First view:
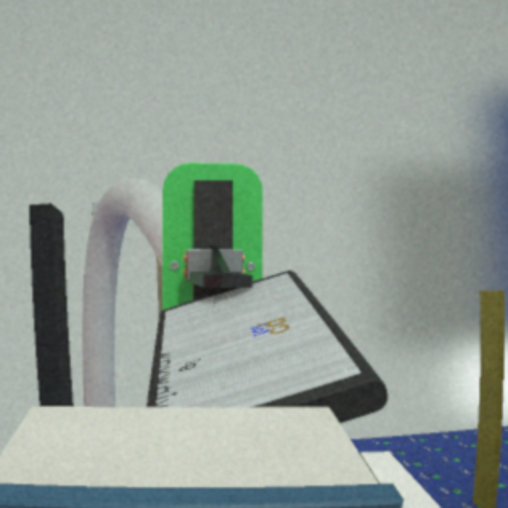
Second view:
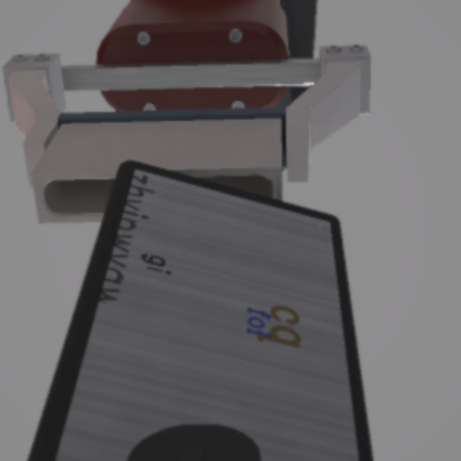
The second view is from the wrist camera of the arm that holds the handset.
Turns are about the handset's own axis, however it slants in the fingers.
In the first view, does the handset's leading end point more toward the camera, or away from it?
Toward
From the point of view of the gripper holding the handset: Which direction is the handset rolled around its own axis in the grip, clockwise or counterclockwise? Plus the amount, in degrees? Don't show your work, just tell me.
19° clockwise
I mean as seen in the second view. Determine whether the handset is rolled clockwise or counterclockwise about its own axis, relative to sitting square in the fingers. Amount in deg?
19° clockwise
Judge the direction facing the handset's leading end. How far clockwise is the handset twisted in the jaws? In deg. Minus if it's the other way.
-19
